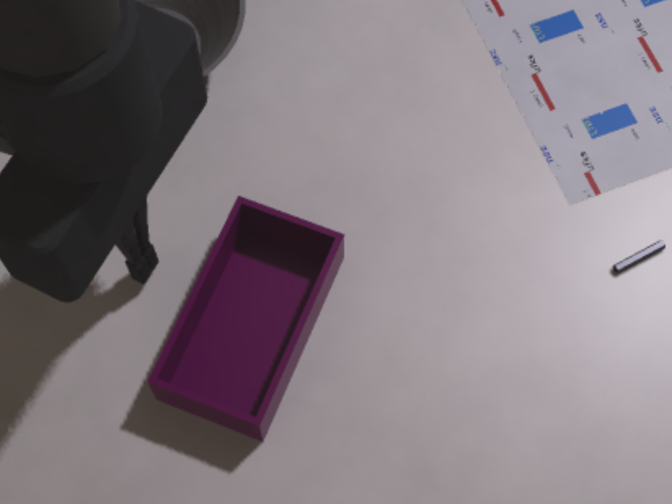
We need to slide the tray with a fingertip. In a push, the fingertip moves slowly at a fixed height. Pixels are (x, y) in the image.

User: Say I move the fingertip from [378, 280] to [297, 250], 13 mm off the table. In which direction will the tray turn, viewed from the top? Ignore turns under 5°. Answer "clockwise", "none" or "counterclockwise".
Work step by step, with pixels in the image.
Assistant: In the image, it goes mostly left.
The center of mass is at [251, 319].
The push's line passes above the center of mass.
Pushing left, above the center of mass, turns it counterclockwise.
Answer: counterclockwise
